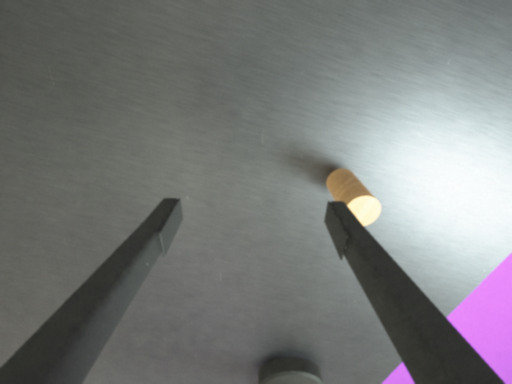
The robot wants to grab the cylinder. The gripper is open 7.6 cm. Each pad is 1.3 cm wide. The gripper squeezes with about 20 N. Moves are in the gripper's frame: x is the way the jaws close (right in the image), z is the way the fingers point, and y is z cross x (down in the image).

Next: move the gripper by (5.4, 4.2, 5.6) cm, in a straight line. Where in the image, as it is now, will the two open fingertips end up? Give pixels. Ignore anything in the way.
(273, 218) and (367, 220)

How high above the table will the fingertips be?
2.3 cm

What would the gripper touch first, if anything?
The cylinder
